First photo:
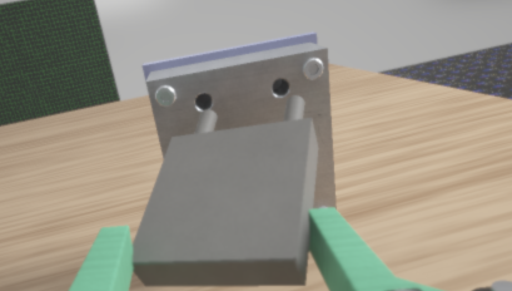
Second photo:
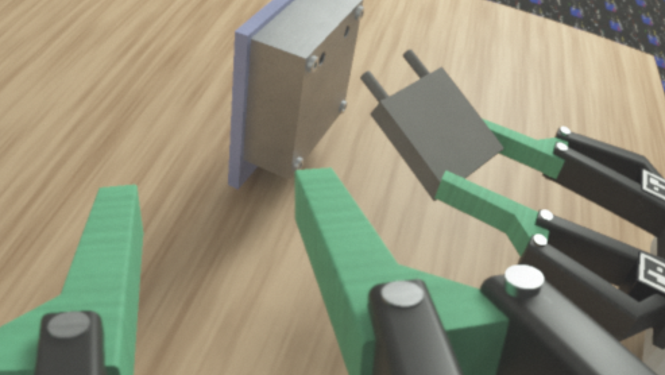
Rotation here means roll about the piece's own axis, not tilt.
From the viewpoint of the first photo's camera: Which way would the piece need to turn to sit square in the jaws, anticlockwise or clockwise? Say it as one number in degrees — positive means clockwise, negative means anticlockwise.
17
